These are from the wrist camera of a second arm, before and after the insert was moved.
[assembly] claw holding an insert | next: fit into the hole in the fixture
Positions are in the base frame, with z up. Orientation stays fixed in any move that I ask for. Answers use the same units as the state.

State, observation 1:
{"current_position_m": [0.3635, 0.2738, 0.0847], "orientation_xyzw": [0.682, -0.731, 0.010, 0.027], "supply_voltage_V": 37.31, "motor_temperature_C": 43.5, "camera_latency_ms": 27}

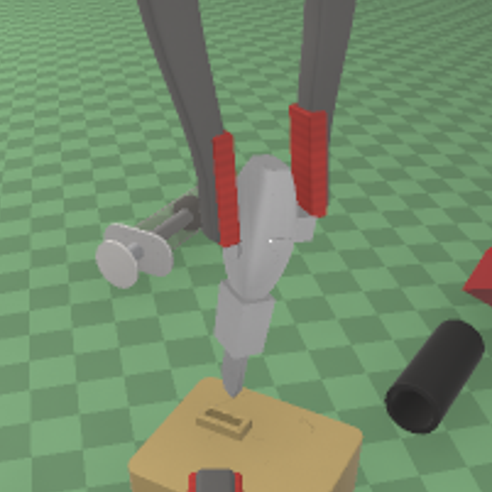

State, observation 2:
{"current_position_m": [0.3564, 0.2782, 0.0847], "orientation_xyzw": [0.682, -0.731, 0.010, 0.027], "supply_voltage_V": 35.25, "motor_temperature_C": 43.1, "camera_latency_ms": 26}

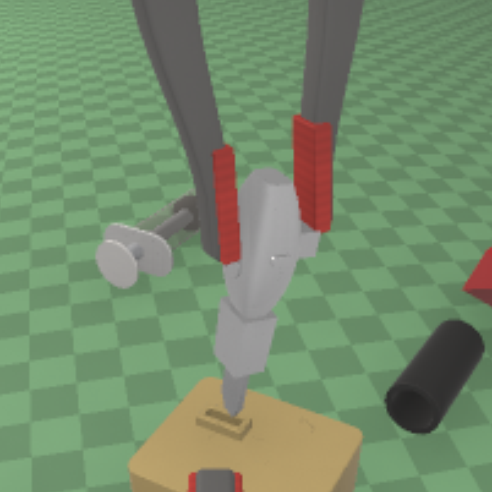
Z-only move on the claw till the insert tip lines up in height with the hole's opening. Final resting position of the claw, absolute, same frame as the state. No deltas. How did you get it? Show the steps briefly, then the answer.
Now at [0.3564, 0.2782, 0.0847]
Move by [0.0000, 0.0000, -0.0011]
x: 0.3564 + 0.0000 = 0.3564
y: 0.2782 + 0.0000 = 0.2782
z: 0.0847 - 0.0011 = 0.0836
=> [0.3564, 0.2782, 0.0836]
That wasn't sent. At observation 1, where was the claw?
[0.3635, 0.2738, 0.0847]
